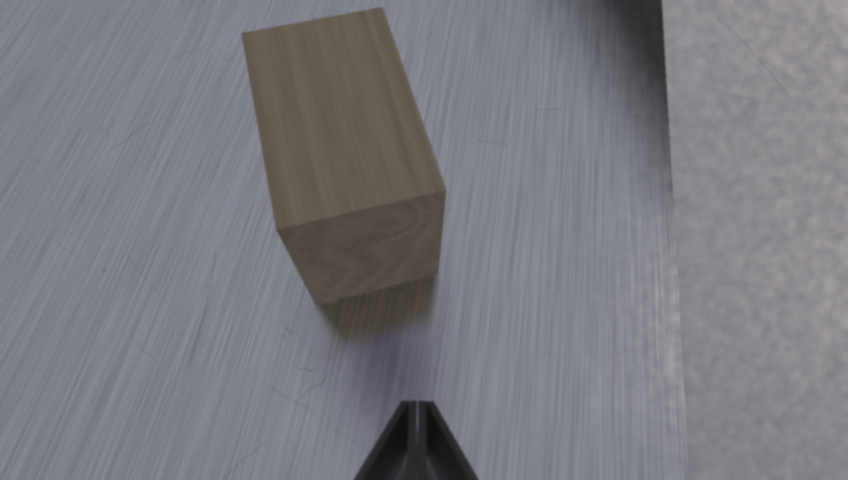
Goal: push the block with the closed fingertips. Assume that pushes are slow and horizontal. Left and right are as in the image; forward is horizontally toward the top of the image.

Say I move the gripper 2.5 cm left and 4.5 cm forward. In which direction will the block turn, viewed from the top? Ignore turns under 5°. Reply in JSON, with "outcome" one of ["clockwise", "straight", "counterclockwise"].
{"outcome": "clockwise"}

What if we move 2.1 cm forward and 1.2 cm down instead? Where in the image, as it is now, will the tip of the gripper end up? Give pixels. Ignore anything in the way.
(417, 338)
